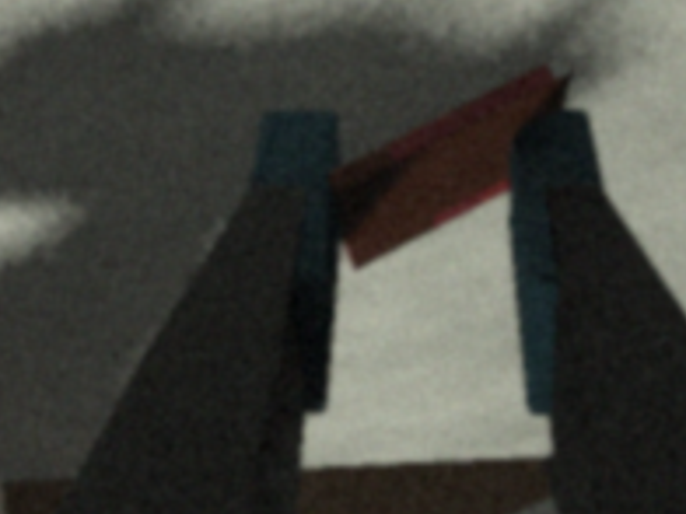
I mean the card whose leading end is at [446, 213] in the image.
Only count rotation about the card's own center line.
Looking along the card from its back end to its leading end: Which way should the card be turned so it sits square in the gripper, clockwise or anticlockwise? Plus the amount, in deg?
clockwise, 28.1°
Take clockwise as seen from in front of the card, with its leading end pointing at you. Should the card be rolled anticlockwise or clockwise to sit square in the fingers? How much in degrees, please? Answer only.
anticlockwise, 28.1°
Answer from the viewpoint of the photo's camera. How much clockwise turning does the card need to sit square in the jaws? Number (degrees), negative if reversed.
+28.1
